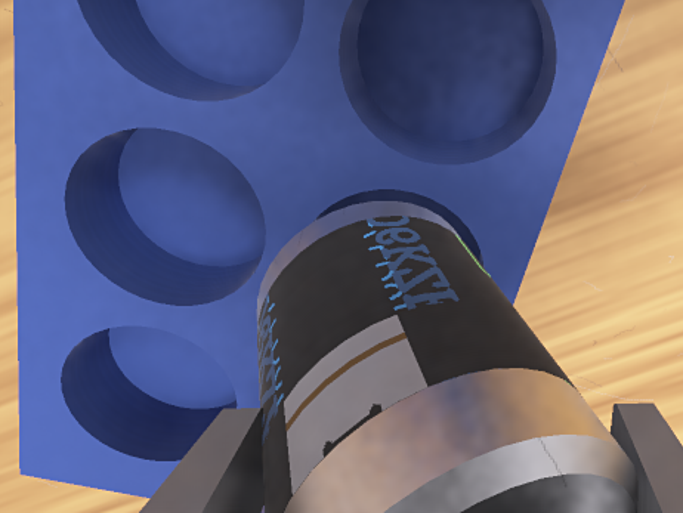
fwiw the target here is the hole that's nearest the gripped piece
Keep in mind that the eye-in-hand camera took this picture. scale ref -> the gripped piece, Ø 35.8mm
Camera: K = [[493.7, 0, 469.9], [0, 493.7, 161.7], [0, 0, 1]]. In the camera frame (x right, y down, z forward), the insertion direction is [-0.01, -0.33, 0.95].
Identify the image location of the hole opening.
(391, 276)
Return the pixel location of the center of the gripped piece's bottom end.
(369, 289)
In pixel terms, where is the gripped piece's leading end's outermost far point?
(349, 364)
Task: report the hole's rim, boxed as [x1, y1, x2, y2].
[296, 190, 484, 352]
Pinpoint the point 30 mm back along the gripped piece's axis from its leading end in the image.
(423, 433)
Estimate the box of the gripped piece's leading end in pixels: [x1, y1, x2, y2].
[270, 206, 454, 364]
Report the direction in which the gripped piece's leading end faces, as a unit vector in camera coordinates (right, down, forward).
[-0.39, -0.36, 0.85]
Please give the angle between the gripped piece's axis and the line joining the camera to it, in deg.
38°
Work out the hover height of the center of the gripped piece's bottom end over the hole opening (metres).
0.0120 m
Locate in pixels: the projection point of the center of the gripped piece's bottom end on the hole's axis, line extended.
(381, 313)
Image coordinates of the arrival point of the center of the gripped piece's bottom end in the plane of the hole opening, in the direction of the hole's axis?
(380, 254)
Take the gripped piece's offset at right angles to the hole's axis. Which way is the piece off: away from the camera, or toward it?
toward
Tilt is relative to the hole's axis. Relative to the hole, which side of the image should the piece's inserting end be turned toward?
Right
